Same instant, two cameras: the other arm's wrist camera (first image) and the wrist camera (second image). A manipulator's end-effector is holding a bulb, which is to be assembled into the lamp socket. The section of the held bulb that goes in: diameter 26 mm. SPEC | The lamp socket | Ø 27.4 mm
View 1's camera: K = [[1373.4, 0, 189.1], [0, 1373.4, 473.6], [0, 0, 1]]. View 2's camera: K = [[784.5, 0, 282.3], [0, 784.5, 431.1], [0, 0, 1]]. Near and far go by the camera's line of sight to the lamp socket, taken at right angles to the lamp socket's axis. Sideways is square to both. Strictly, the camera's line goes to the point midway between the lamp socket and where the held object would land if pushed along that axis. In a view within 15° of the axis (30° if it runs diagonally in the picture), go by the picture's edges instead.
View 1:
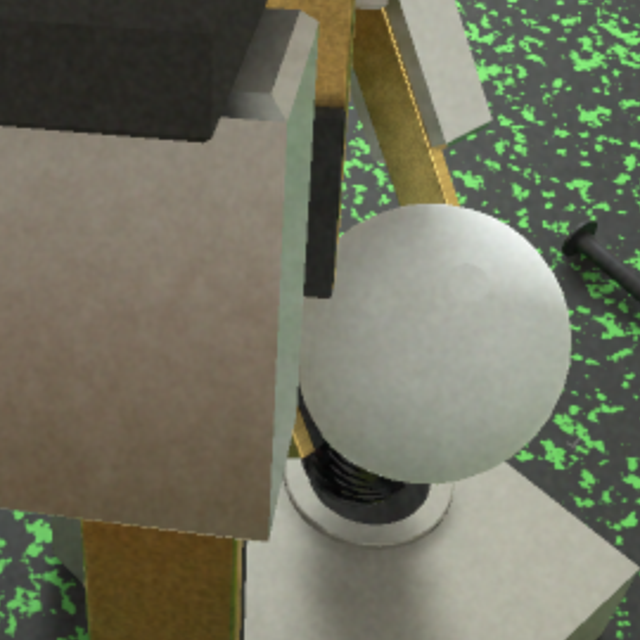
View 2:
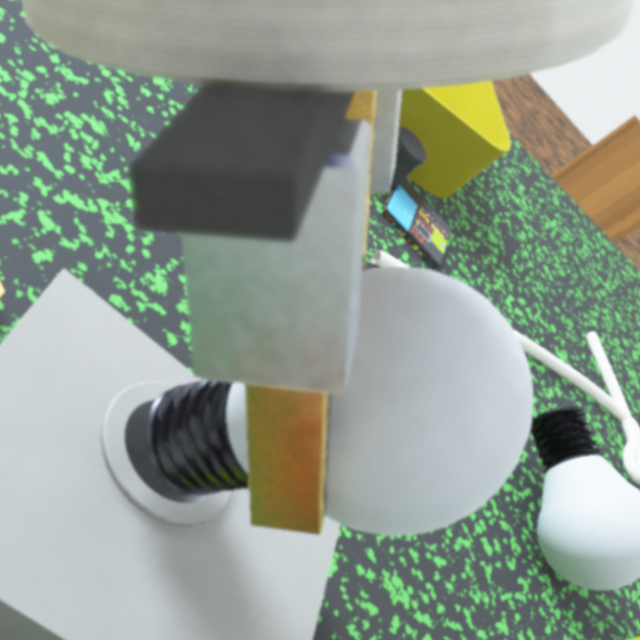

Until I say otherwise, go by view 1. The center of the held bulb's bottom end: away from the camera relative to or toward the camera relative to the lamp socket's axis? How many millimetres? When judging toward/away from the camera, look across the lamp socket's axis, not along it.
2.7 mm toward
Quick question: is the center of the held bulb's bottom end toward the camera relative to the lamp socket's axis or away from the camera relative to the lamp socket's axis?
Toward
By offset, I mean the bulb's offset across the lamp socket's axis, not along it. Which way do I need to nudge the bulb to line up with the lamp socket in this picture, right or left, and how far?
Right, 4.0 mm
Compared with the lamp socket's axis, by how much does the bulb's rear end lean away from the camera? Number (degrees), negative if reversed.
-16
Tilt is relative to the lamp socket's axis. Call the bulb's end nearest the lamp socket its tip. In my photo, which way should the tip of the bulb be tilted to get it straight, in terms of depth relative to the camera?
Toward the camera
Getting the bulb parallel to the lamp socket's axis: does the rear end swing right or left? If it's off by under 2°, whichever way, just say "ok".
Left
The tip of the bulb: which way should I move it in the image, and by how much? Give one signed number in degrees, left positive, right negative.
-8°
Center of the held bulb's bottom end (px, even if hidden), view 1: [355, 452]
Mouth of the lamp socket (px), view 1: [369, 473]
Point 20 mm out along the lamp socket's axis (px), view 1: [384, 417]
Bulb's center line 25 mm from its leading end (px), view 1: [384, 409]
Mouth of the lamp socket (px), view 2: [174, 450]
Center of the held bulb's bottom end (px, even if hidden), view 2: [184, 441]
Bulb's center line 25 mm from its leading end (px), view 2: [266, 425]
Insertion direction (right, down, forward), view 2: [-0.65, 0.42, 0.64]
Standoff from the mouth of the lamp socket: 9.6 mm
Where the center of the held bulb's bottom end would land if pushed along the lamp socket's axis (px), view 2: [161, 458]
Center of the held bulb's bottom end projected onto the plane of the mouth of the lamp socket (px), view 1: [349, 478]
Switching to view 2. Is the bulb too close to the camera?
Yes.
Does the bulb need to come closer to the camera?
No.
